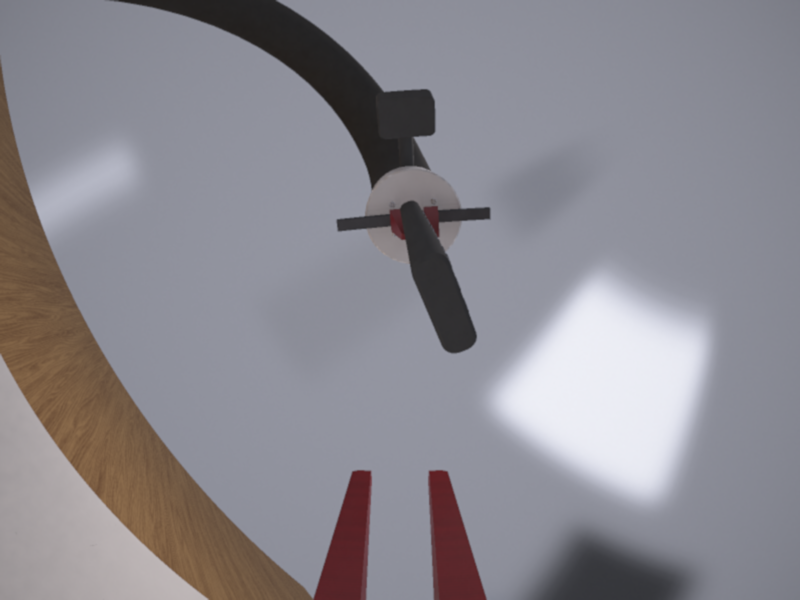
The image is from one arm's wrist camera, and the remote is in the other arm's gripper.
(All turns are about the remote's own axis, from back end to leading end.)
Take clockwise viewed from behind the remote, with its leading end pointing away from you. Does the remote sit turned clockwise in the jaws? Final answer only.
Yes
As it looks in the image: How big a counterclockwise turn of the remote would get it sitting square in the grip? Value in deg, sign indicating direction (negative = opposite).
-18
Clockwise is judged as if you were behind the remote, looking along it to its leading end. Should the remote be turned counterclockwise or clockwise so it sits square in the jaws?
Counterclockwise
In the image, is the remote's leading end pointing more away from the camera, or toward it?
Toward
